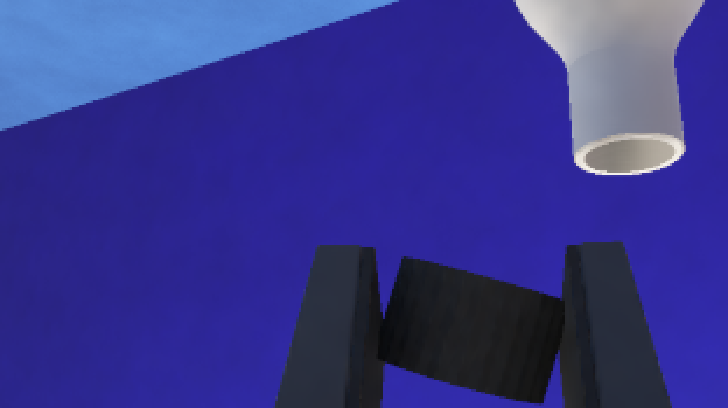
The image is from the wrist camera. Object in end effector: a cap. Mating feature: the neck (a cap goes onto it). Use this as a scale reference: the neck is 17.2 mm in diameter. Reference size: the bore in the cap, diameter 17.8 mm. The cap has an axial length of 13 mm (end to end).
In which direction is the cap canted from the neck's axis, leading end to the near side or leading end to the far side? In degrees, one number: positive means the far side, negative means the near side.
-9
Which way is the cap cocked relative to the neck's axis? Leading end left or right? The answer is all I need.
right
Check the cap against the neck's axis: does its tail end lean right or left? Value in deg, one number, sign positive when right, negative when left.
-18
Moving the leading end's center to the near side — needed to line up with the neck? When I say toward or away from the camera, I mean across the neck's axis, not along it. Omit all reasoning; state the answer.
no
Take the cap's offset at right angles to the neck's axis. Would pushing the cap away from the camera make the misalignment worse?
No
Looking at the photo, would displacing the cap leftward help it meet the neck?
No
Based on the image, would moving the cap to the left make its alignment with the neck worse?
Yes
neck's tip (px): (629, 156)
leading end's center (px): (486, 281)
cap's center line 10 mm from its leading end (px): (464, 355)
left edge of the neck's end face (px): (573, 160)
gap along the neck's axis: 22.9 mm
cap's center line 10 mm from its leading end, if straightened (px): (487, 357)
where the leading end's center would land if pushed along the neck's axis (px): (483, 120)
